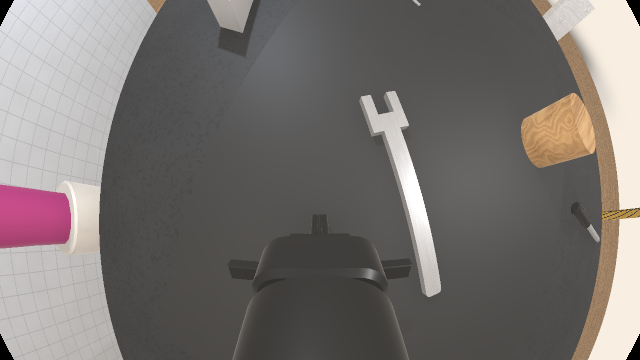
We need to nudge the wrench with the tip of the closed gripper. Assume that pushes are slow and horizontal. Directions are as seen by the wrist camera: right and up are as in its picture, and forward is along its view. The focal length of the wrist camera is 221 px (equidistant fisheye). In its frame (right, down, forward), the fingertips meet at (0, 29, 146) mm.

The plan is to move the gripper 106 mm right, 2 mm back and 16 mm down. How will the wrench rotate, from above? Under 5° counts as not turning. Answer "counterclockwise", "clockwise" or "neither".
counterclockwise
